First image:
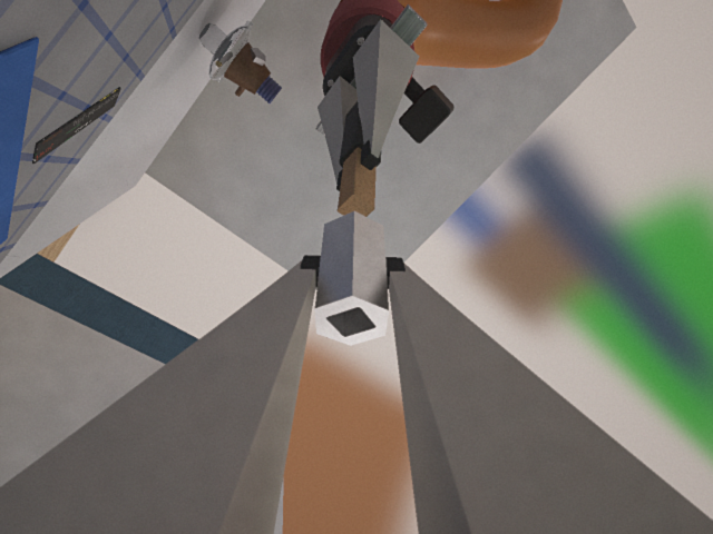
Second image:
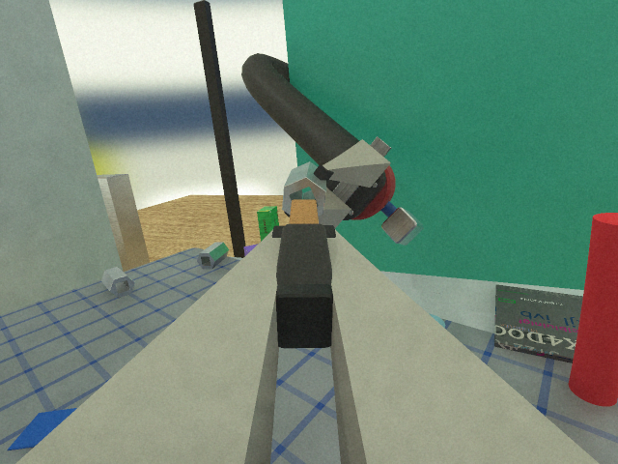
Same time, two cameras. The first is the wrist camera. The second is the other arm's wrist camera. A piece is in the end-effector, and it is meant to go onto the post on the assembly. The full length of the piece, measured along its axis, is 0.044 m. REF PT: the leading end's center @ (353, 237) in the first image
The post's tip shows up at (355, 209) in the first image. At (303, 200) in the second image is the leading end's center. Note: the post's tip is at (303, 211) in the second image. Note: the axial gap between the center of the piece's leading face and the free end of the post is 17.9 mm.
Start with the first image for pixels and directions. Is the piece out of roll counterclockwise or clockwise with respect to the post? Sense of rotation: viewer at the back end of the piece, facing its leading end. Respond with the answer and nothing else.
clockwise

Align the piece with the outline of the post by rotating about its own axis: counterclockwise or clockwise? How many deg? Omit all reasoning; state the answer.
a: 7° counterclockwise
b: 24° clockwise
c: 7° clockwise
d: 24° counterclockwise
d

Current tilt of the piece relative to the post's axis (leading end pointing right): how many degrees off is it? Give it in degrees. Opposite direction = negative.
-2

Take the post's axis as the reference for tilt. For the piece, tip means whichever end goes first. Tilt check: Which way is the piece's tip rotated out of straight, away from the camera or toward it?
The tip is rotated 3° away from the camera.

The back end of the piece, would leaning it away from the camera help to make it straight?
Yes
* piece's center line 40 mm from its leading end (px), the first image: (351, 313)
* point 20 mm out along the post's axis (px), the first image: (353, 240)
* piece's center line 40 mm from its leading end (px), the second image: (307, 182)
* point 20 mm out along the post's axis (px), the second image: (303, 199)
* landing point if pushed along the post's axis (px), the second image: (303, 211)
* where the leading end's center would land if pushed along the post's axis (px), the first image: (355, 209)
